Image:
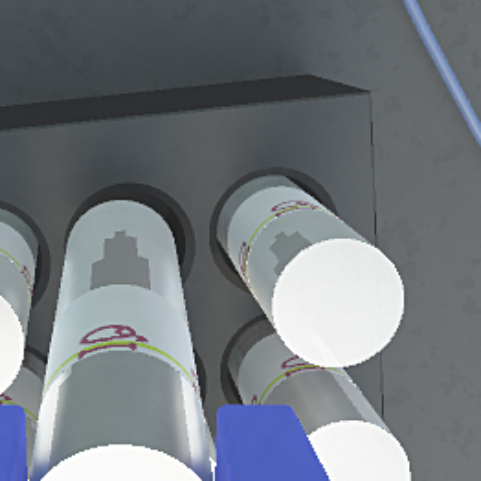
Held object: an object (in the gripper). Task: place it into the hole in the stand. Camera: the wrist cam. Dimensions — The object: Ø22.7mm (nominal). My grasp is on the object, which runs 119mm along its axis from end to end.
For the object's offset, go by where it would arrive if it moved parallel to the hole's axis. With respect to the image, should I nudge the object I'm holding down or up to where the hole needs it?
down
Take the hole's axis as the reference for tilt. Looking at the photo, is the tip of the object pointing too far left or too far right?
It's pointing too far right.
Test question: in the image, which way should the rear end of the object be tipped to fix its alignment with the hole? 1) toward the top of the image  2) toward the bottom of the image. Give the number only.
1
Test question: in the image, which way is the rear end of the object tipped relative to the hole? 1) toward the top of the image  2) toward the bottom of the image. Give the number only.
2
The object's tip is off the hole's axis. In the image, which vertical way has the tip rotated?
Up
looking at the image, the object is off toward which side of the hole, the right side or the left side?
the left side
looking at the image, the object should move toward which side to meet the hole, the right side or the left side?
the right side
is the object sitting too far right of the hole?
no
